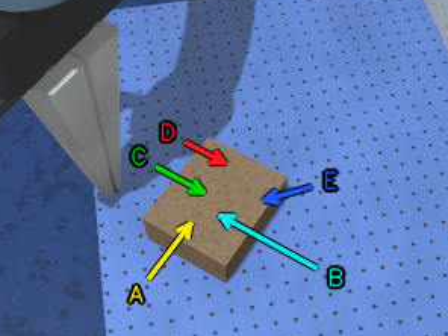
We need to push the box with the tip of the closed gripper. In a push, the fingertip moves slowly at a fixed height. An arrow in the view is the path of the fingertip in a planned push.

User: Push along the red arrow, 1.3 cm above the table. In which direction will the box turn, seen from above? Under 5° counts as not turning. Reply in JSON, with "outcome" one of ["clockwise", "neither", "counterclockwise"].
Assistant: {"outcome": "clockwise"}
